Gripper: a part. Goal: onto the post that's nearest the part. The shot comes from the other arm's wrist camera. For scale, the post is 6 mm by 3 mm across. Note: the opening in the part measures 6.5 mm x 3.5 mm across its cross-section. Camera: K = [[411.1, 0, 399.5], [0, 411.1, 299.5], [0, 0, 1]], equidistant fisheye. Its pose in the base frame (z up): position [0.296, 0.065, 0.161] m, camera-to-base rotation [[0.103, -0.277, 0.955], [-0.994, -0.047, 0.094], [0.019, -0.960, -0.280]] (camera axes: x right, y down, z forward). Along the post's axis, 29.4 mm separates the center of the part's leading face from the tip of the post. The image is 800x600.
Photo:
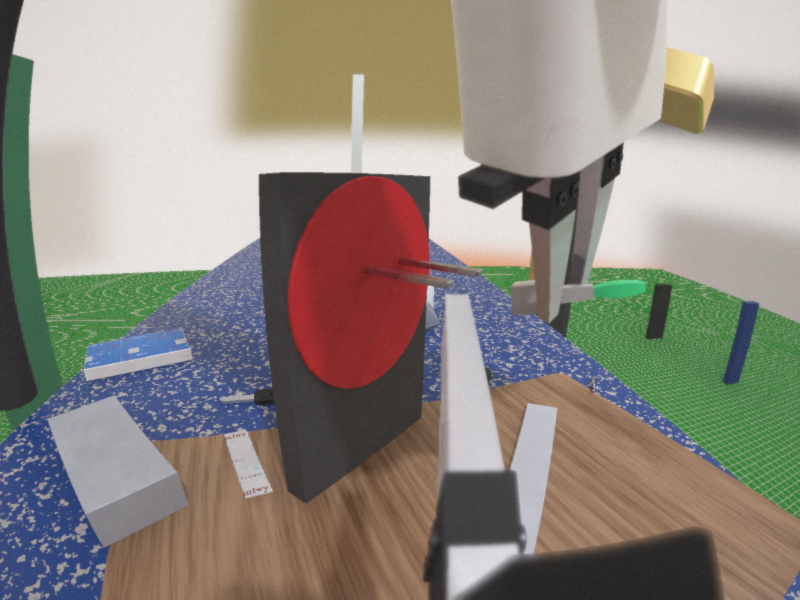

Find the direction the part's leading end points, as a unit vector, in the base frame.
[0.29, 0.93, -0.22]
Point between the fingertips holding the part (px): [563, 301]
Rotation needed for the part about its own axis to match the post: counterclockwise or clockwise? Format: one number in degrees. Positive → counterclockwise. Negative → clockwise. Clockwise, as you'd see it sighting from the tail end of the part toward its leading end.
+2
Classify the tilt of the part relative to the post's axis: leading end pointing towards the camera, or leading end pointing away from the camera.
Towards
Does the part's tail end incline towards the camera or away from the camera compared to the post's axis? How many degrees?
8° away
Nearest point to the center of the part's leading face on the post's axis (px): [514, 296]
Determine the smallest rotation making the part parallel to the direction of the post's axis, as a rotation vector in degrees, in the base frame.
[11, -6, -12]
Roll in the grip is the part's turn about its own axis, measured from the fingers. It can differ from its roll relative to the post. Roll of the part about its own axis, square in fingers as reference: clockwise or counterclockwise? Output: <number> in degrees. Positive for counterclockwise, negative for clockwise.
-21
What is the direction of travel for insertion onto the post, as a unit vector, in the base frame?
[0.49, 0.87, 0.00]
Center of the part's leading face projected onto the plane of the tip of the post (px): [449, 286]
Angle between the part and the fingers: 77°
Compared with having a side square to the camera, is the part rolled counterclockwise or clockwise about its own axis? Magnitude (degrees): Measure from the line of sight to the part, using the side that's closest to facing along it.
10° counterclockwise
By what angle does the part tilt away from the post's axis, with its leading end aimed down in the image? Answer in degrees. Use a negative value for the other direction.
+16
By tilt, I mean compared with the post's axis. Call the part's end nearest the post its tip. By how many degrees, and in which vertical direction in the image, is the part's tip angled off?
16° down
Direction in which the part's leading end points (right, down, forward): [-0.90, 0.09, 0.42]
